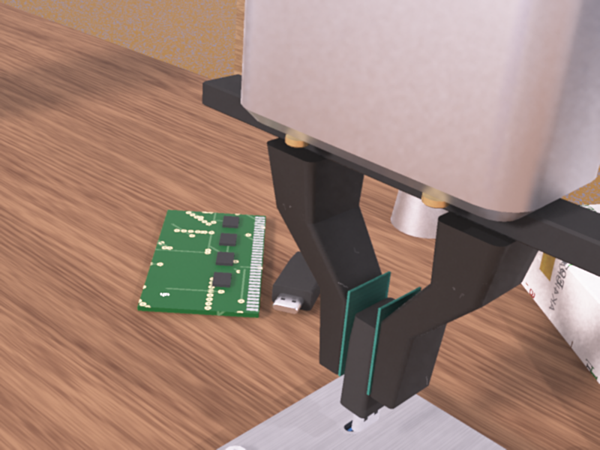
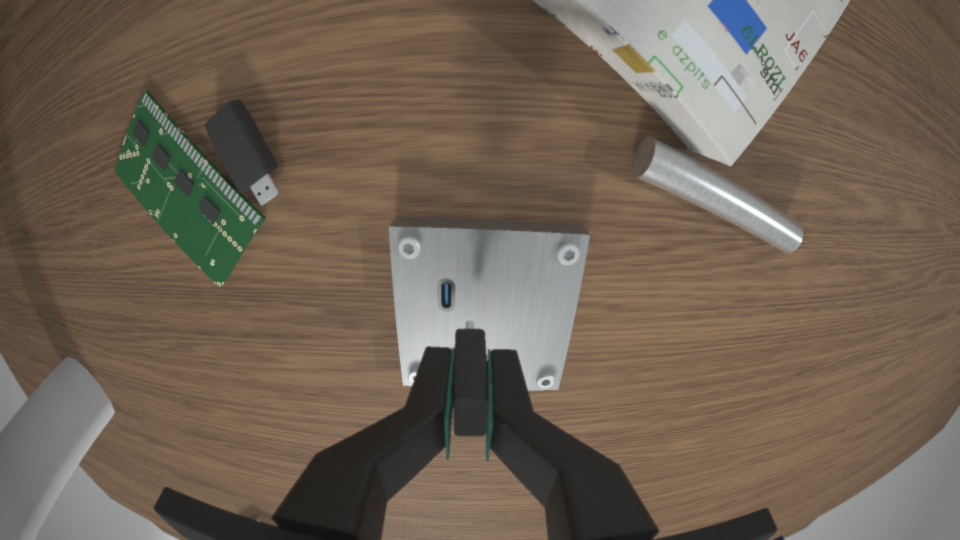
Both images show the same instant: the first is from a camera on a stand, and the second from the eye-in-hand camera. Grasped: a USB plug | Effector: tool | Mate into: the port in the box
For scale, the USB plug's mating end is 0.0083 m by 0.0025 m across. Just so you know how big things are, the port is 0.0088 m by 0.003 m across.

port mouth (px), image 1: [357, 422]
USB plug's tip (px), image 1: [365, 423]
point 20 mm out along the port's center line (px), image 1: [366, 356]
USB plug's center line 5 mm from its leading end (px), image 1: [367, 407]
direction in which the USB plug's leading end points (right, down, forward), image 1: [-0.10, 0.88, 0.47]
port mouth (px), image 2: [446, 295]
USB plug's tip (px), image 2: [469, 332]
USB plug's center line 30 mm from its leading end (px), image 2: [470, 414]
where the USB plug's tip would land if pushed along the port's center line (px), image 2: [470, 315]
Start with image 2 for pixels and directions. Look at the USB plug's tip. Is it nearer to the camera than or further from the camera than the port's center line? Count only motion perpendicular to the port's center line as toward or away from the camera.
further
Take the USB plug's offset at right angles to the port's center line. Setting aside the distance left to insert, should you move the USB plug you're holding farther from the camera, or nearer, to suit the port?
Nearer
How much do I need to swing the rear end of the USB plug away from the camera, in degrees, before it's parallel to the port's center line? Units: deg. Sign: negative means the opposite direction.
0.3
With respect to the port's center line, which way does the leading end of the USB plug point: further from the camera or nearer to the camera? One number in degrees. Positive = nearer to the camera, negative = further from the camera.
-0.3
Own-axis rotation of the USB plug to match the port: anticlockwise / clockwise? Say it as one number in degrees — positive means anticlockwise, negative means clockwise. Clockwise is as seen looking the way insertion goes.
0.0
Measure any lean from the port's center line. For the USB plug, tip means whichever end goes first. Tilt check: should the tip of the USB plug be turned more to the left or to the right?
right
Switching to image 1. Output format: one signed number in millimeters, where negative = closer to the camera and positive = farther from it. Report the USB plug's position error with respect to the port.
-10
